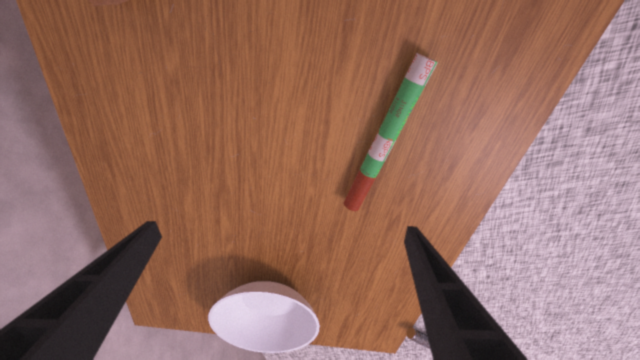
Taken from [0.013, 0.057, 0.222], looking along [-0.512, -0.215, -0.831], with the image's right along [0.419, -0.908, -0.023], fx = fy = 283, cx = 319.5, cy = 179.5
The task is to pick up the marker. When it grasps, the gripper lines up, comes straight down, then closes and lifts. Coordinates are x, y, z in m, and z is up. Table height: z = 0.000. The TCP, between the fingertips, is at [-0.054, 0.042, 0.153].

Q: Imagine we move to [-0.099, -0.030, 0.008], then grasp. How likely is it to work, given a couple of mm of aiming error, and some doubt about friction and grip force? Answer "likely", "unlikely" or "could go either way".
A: could go either way
